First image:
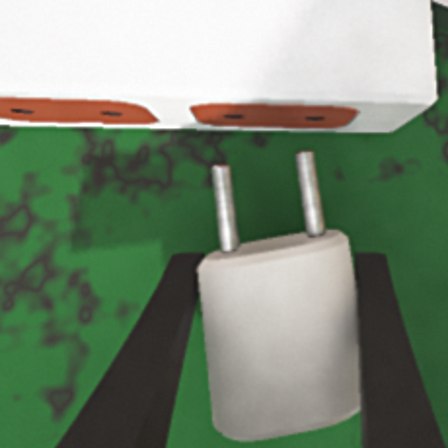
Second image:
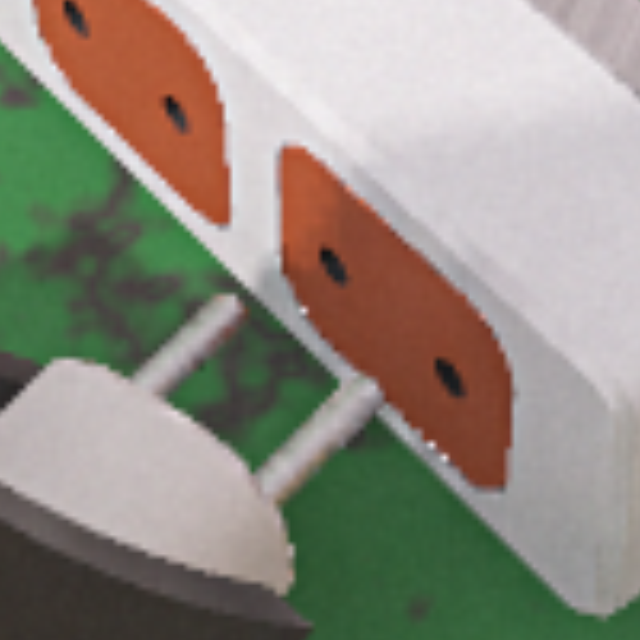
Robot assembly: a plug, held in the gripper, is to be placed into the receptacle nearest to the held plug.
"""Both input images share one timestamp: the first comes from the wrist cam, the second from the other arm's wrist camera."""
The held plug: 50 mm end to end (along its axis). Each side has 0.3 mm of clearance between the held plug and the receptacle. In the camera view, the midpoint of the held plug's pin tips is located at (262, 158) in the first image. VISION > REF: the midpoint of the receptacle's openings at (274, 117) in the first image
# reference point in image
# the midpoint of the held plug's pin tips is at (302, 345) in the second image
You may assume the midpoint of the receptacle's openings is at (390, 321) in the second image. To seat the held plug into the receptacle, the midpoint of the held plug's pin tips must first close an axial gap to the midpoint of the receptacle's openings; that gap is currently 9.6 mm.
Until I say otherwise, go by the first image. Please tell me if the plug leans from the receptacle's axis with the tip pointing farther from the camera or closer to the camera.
closer
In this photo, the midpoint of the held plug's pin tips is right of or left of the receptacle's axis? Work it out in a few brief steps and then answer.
Tip at (262, 158), receptacle at (274, 117)
Gap along the axis ≈ 9.6 mm
Pushed straight in, it lands at (264, 116)
Its miss has a component of 10.6 px left
Scale that way ≈ 4.29 px/mm
Offset = 10.6 / 4.29 = 2.5 mm
So: left
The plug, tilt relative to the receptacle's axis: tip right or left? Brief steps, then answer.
Tip at (262, 158)
50 mm back along its center line: (295, 405)
If it were straight, that would be at (251, 419)
The difference has a component of 44.3 px right
At about 5.04 px/mm, that's 44.3 / 5.04 = 8.8 mm
Its tail end leans asin(8.8 / 50) = 10° that way, so its tip points left
So: left
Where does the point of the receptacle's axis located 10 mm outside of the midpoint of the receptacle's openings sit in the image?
(273, 160)
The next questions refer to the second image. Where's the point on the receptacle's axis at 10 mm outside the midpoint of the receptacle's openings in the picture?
(314, 370)
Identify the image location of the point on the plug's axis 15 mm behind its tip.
(204, 442)
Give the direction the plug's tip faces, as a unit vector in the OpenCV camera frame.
[0.66, -0.67, 0.35]
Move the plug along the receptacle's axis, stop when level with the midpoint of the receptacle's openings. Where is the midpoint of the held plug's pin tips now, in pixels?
(375, 298)
